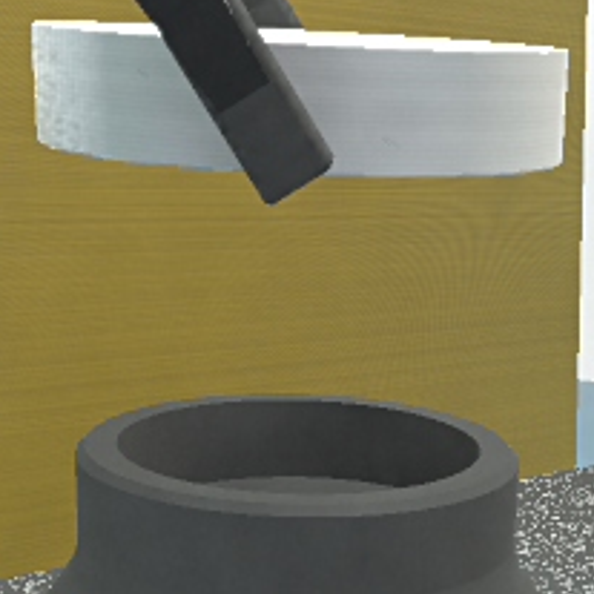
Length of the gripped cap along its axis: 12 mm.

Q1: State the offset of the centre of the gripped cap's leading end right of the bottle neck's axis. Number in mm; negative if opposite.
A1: 0
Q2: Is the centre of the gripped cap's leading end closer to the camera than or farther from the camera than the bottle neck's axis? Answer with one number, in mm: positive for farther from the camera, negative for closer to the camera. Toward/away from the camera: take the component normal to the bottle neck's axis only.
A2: -1
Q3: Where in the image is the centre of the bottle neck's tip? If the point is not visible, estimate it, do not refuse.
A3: [301, 442]
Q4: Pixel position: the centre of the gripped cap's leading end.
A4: [304, 149]
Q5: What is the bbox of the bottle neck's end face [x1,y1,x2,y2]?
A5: [84, 393, 510, 504]
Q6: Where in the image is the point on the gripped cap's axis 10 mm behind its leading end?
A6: [305, 55]
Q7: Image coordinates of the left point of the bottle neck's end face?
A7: [85, 436]
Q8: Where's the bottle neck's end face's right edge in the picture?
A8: [509, 447]
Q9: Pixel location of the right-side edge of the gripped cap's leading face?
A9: [558, 160]
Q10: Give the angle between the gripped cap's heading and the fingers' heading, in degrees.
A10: 33°
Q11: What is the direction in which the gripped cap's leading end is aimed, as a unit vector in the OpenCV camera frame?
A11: [-0.05, 0.93, 0.37]
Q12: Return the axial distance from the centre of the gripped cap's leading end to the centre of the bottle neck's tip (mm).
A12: 35 mm
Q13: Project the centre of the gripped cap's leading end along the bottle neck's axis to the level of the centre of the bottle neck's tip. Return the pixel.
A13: [301, 445]
